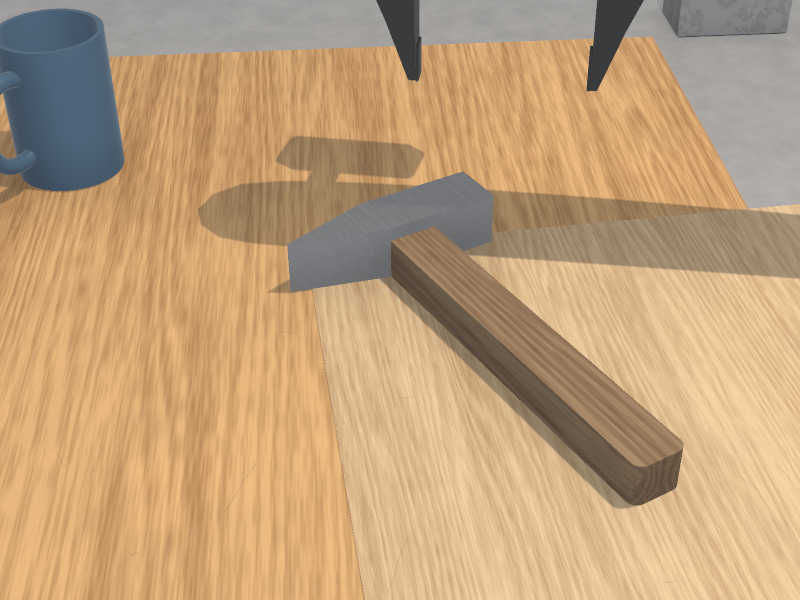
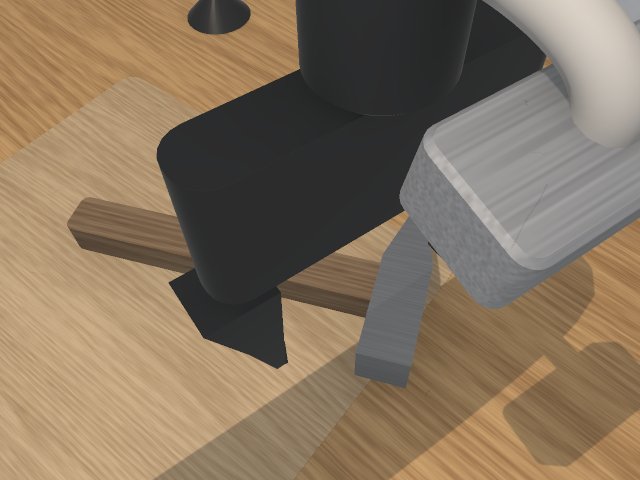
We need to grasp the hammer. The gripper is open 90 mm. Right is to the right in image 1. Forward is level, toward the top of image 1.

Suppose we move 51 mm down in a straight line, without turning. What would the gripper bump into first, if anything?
Nothing
